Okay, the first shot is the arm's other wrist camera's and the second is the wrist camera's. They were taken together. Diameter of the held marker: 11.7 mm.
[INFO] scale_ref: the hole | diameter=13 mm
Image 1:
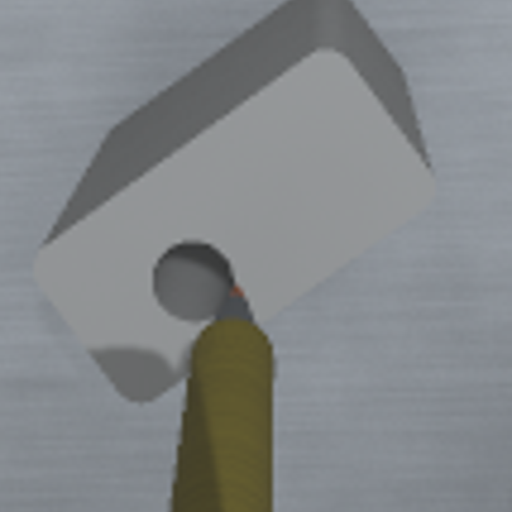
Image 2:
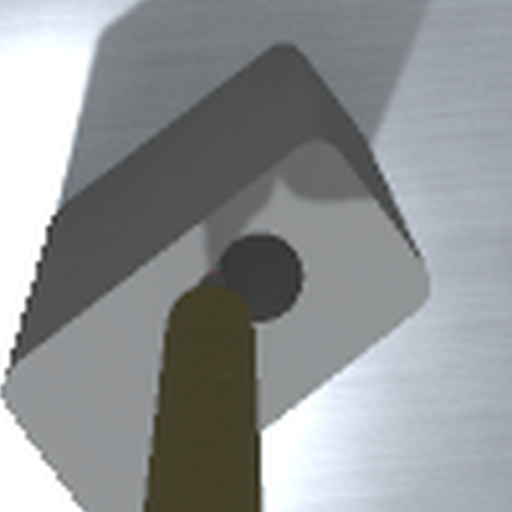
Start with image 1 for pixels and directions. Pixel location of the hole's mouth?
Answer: (193, 281)

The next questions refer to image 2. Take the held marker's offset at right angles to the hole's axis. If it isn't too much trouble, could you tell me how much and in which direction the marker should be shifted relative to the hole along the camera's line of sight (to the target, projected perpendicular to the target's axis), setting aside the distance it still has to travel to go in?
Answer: 2 mm away from the camera

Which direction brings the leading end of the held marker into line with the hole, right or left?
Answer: right

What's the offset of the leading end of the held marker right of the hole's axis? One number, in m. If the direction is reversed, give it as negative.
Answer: -0.007

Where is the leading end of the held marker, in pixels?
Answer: (212, 272)

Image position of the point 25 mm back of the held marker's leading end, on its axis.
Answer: (209, 336)

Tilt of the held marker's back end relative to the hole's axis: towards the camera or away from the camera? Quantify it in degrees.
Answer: 2.4° towards

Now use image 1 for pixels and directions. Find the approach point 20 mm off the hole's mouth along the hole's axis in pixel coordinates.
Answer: (179, 336)

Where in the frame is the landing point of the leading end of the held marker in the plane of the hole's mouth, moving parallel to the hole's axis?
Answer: (237, 288)

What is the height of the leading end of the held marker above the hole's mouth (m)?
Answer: 0.000

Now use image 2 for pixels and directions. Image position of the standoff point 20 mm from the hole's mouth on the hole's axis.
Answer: (267, 333)

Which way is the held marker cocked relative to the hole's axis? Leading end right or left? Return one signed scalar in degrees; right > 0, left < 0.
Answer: 1.5

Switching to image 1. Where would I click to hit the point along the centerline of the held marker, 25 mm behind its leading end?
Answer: (231, 366)

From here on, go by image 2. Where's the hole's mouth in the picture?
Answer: (259, 277)

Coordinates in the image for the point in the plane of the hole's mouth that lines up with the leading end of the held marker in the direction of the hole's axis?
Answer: (212, 271)

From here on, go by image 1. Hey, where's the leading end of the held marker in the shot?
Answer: (237, 288)

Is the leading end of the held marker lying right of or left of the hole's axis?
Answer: right
